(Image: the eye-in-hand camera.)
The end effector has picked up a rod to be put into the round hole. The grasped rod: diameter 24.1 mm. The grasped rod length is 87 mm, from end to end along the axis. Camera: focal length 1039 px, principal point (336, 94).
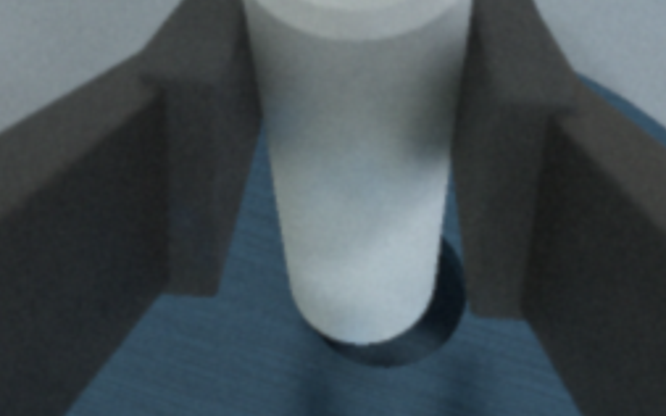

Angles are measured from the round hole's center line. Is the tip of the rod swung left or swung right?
It's swung left.

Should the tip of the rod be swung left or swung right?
It should be swung right.

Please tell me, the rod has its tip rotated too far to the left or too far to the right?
Too far to the left.

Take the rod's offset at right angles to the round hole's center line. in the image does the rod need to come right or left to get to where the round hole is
right

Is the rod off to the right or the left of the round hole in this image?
The left
